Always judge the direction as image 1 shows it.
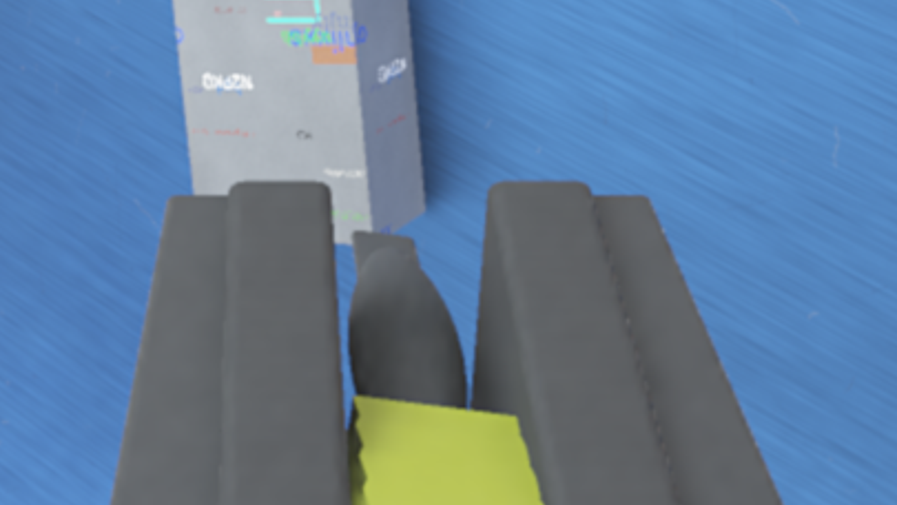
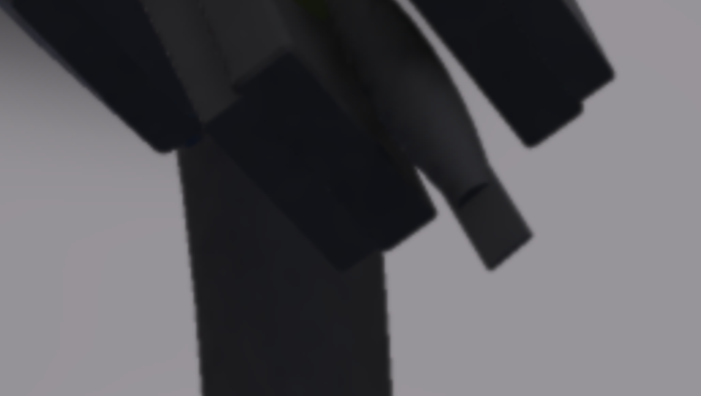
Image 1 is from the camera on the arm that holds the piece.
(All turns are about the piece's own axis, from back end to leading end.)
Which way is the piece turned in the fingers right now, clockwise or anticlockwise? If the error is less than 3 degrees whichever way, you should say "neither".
clockwise

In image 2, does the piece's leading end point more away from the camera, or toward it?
toward

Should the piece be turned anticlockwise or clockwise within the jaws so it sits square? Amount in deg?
anticlockwise, 8 degrees
